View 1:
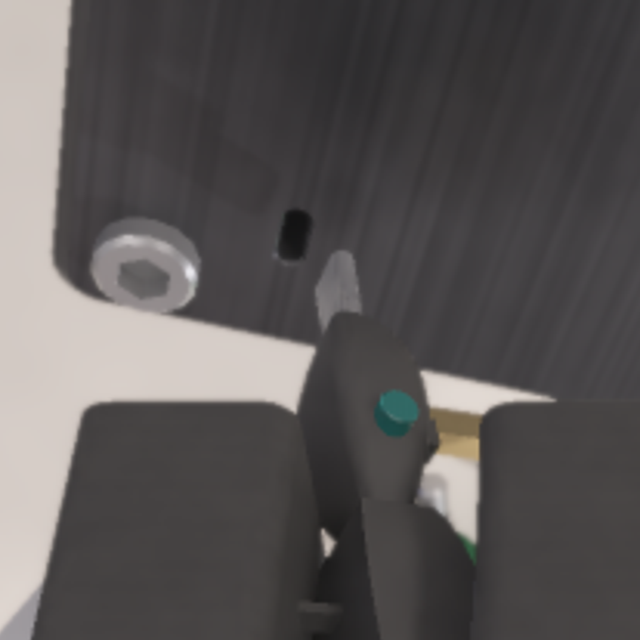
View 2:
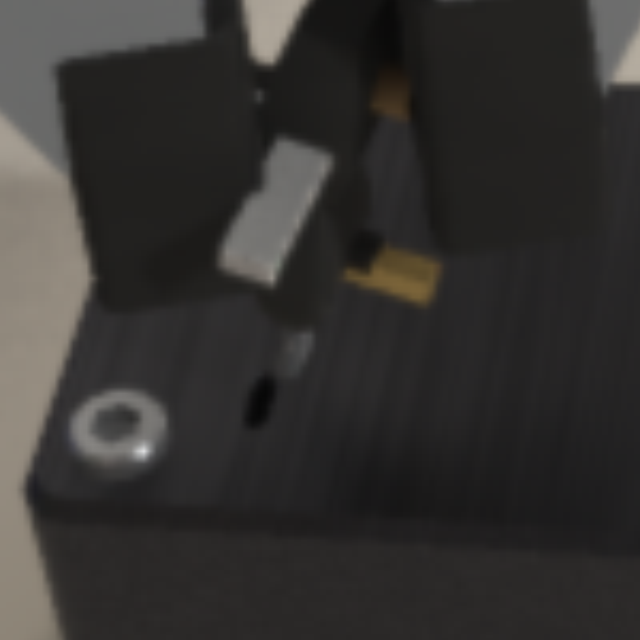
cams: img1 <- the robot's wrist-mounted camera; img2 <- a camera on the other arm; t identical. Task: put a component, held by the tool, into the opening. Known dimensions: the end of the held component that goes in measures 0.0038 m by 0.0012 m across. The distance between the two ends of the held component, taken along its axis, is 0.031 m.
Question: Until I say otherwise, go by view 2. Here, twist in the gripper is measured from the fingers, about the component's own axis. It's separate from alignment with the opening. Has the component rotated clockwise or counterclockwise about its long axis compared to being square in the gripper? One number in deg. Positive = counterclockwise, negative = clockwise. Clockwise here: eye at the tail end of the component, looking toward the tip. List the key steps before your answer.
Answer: Across its tip, its midline runs from [285, 353] to [304, 359]
Square in the fingers, that would run from [285, 357] to [305, 356]
So it's rolled about 26° clockwise
So: -26

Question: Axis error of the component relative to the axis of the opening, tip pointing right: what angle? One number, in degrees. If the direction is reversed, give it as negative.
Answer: -11

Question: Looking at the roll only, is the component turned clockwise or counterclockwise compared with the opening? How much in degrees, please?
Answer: 9° clockwise

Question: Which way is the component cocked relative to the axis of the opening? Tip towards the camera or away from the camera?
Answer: Away

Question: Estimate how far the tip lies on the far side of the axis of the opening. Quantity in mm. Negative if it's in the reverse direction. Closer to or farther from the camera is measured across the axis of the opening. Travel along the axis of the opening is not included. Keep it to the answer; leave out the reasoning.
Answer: 0.1

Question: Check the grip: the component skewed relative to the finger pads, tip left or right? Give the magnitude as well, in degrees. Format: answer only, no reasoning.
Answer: 11° left
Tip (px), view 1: [333, 273]
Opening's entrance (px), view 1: [293, 238]
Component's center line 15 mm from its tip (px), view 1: [368, 487]
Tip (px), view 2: [295, 356]
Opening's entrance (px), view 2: [259, 400]
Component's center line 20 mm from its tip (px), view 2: [325, 137]
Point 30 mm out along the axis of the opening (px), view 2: [193, 50]
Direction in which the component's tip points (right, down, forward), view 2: [-0.19, 0.73, 0.66]
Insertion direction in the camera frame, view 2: [0.02, 0.76, 0.65]
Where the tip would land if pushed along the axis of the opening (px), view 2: [301, 390]
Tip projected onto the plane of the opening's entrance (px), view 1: [338, 235]

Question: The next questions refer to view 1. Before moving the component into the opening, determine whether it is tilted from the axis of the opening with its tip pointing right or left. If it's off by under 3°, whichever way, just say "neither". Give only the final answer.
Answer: Left

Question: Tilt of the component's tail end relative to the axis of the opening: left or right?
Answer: Right
